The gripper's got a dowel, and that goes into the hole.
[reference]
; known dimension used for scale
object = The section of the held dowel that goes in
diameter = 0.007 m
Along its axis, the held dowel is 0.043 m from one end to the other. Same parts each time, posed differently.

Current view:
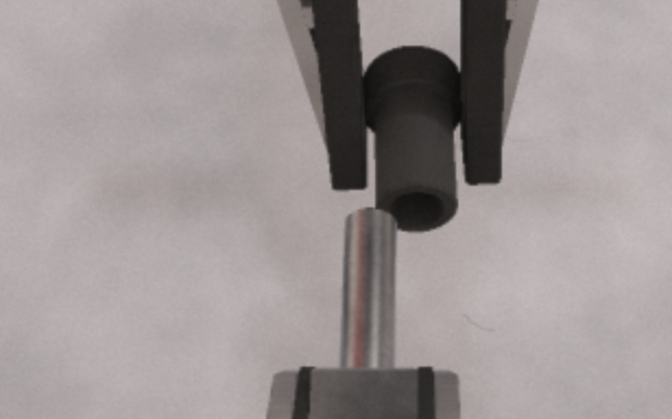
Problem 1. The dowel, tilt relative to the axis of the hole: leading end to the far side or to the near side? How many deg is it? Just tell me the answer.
Near side, 0.5 degrees
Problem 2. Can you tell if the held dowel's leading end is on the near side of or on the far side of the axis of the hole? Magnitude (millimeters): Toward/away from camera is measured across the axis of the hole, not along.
Near side, 4.5 mm
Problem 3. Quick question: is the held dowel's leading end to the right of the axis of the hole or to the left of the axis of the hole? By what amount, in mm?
Left, 6.3 mm
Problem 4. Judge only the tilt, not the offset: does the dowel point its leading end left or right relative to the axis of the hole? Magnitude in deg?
Right, 1.7 degrees
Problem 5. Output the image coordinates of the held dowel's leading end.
(370, 220)
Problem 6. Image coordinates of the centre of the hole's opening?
(416, 209)
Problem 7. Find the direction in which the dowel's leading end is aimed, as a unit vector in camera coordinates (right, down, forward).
[0.00, -0.88, 0.47]

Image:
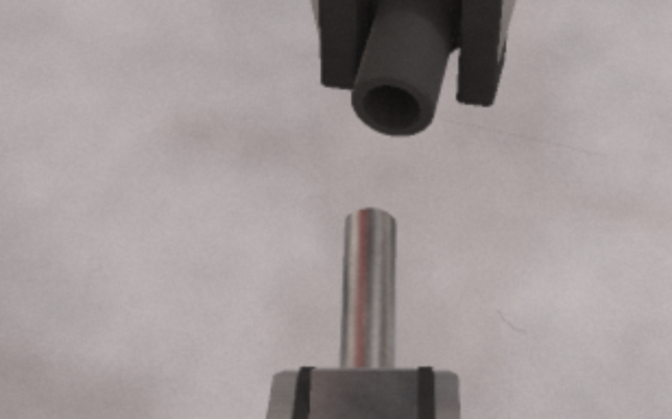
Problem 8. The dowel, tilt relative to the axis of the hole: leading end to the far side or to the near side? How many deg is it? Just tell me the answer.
Near side, 2.0 degrees
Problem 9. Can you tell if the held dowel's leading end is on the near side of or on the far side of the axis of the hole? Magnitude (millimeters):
Far side, 7.4 mm
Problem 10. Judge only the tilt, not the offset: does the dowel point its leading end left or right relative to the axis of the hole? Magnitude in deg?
Left, 11.5 degrees
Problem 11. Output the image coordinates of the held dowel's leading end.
(370, 220)
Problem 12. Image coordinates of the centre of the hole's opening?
(392, 107)
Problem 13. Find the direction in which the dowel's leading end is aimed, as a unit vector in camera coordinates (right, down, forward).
[0.00, -0.88, 0.47]

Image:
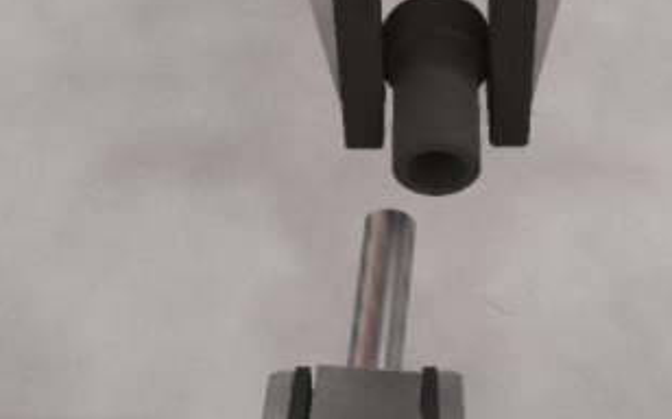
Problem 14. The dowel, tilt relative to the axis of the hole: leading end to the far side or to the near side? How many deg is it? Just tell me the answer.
Far side, 0.1 degrees
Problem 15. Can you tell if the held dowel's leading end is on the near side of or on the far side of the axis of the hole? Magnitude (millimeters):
Far side, 8.3 mm
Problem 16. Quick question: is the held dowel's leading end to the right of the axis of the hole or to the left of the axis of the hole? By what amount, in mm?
Left, 5.9 mm
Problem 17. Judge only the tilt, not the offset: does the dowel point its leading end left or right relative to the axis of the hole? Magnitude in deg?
Right, 4.6 degrees
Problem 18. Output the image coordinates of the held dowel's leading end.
(390, 221)
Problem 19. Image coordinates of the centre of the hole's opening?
(436, 170)
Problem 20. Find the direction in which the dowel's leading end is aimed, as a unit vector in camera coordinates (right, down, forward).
[0.08, -0.88, 0.47]

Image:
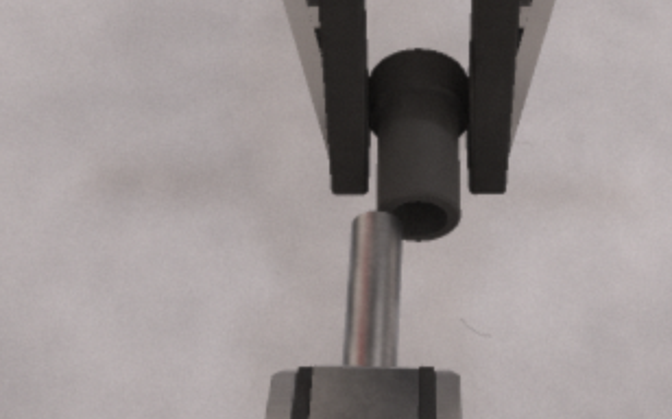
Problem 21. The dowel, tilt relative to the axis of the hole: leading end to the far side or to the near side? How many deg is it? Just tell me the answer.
Far side, 1.7 degrees
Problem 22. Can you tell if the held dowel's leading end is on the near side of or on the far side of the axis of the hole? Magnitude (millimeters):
Near side, 0.3 mm
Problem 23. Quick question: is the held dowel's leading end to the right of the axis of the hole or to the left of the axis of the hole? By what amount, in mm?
Left, 5.5 mm
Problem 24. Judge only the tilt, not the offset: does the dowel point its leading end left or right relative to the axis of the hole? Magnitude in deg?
Right, 1.5 degrees
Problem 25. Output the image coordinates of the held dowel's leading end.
(377, 223)
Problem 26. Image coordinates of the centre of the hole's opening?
(418, 219)
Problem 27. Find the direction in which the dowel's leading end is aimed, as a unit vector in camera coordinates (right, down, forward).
[0.03, -0.87, 0.49]
